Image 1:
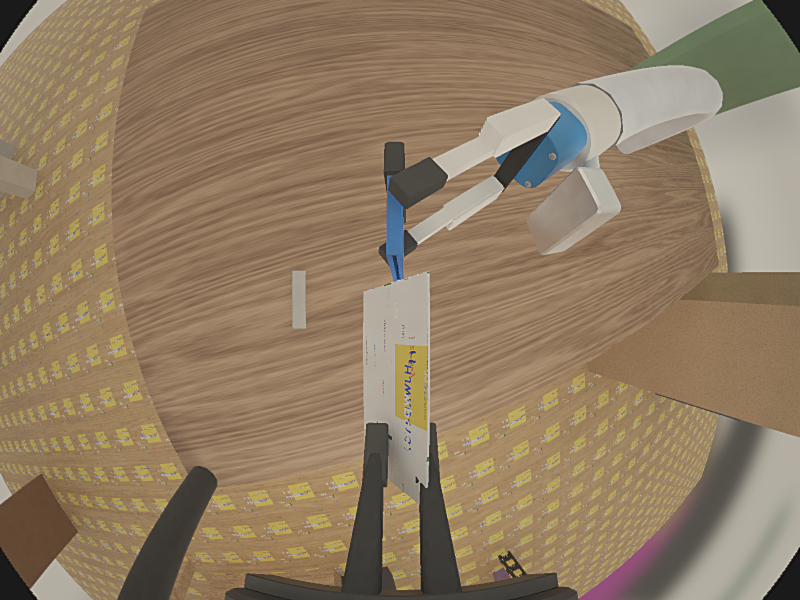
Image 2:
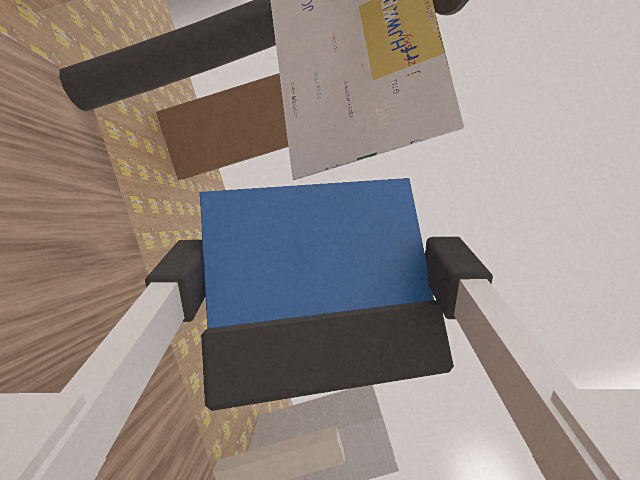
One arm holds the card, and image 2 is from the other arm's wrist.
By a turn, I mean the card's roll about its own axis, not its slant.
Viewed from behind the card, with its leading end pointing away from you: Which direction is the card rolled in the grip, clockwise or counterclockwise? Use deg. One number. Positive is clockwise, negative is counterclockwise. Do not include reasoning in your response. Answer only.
30
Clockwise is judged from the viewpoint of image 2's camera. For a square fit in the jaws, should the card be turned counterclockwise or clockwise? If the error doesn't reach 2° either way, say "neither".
Clockwise
